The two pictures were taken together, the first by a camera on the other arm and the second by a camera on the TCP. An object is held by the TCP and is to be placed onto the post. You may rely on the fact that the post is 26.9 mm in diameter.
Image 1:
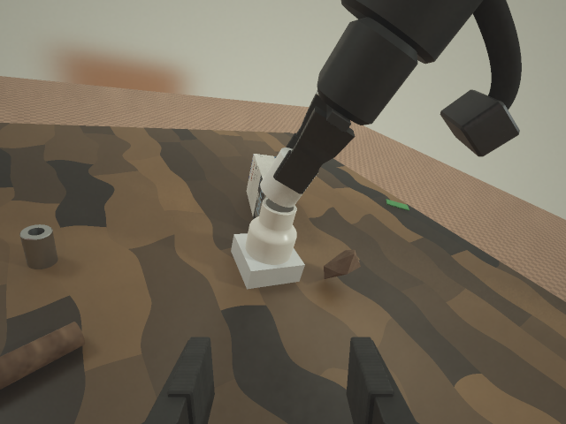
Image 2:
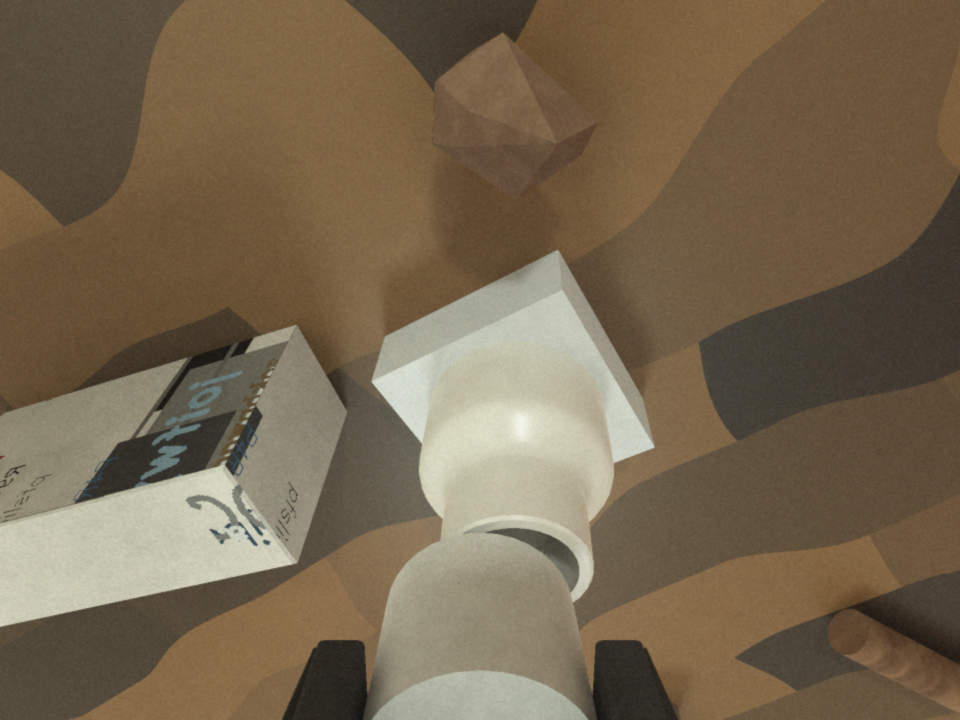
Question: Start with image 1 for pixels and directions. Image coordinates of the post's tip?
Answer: (279, 204)
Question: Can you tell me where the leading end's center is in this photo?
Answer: (278, 193)
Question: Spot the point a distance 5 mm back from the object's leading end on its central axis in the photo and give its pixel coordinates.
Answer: (281, 188)
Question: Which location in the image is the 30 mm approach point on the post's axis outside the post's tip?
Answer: (289, 168)
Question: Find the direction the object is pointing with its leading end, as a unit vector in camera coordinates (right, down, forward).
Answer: [-0.50, 0.70, 0.51]
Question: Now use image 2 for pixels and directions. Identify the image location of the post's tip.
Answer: (515, 572)
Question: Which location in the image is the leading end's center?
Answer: (479, 614)
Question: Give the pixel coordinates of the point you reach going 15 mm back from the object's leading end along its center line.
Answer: (479, 679)
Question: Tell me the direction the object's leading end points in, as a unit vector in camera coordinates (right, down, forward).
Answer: [0.00, -0.28, 0.96]
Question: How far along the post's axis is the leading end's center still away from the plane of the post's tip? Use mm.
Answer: 6.2 mm
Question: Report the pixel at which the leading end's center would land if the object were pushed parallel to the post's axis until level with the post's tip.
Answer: (481, 584)
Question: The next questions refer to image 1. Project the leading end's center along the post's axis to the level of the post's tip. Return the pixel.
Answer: (276, 200)
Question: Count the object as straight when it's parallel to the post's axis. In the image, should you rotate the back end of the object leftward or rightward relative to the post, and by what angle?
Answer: Leftward, 18°
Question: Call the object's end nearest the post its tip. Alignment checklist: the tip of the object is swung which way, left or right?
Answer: left
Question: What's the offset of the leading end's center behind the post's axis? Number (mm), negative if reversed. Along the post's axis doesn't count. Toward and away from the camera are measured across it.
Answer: 5.8
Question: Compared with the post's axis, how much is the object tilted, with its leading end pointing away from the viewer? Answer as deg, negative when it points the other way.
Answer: 3
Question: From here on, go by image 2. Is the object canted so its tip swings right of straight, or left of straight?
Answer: Left
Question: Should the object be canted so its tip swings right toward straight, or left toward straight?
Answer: Right
